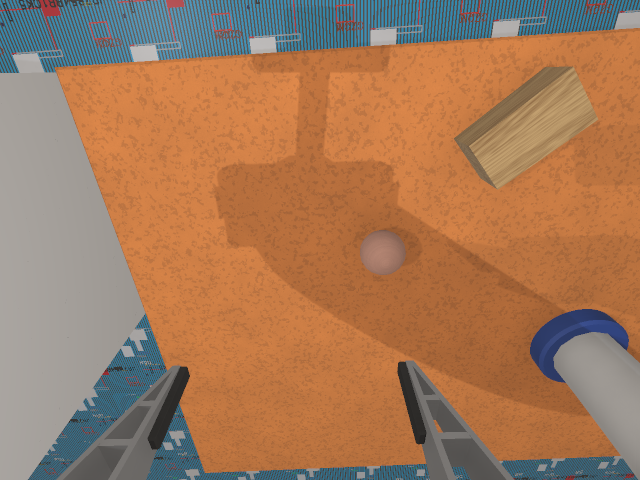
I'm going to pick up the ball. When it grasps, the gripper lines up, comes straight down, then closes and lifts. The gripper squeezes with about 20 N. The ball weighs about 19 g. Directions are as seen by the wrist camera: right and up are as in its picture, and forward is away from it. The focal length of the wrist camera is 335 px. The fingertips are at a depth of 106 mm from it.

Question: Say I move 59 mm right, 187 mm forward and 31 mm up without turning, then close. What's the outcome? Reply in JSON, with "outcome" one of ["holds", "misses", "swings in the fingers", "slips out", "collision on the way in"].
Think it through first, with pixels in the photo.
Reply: Open fingertips: (340, 251) and (415, 249)
Their height above the table: 20 mm
Way in: clear.
The fingers overlap it by 19 mm from their tips.
Width at the pads: 39 mm
Once gripped, the pads press on it about 5° from head-on.
Weight: about 19 g
Center of mass: (382, 252), 2 mm horizontally from the middle of where it's gripped
The pads can hold that.
Answer: {"outcome": "holds"}
